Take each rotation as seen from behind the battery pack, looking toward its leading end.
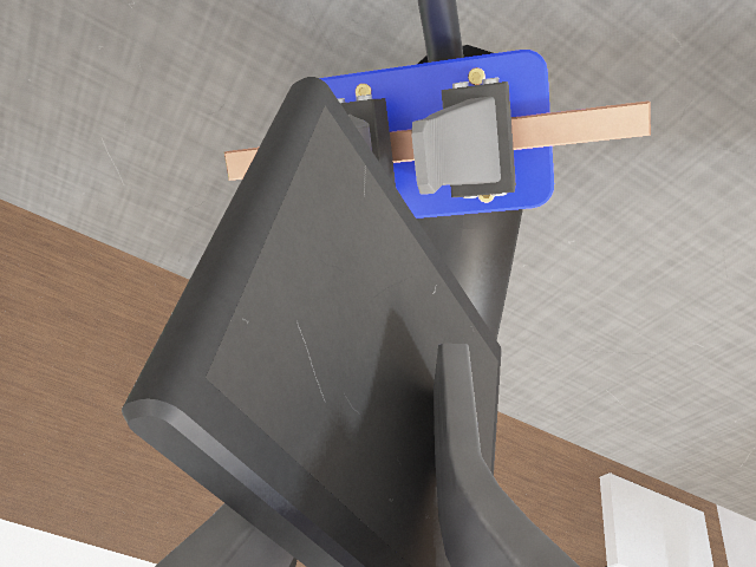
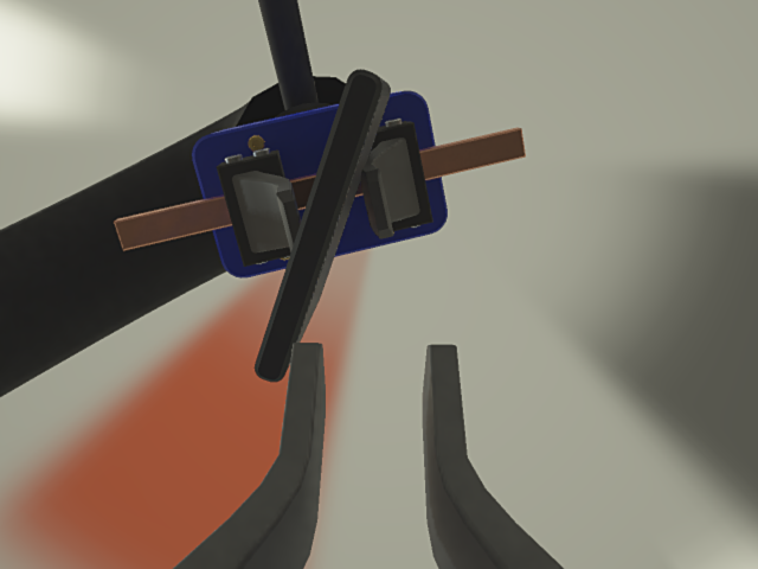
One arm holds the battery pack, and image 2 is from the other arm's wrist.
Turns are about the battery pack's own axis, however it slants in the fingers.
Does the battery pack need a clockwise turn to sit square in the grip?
yes
